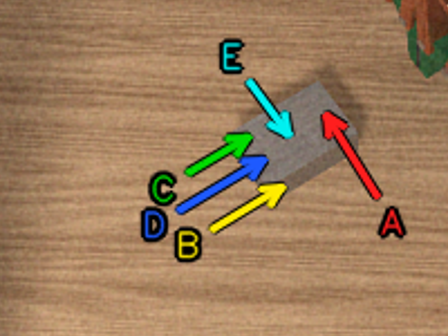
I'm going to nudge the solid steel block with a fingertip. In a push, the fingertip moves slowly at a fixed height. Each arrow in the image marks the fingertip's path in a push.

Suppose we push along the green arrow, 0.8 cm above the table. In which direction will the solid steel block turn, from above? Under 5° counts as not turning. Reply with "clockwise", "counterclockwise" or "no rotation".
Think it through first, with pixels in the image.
The push goes from (189, 172) to (248, 137).
In the image, it goes mostly right.
The center of mass is at (294, 141).
The push's line passes above the center of mass.
Pushing right, above the center of mass, turns it clockwise.
Answer: clockwise
